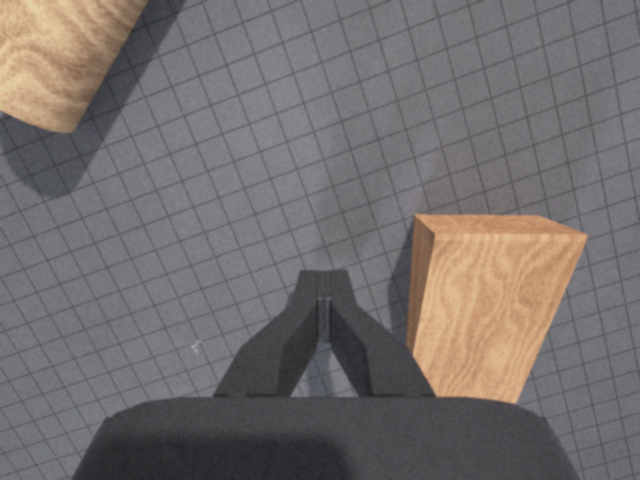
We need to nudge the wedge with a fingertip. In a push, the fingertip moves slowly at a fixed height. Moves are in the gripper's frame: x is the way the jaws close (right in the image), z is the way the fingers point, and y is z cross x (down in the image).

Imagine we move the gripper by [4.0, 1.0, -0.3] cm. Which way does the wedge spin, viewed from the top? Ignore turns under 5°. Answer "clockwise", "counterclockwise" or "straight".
counterclockwise

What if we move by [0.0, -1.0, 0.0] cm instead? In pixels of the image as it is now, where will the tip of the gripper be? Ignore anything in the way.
[323, 267]
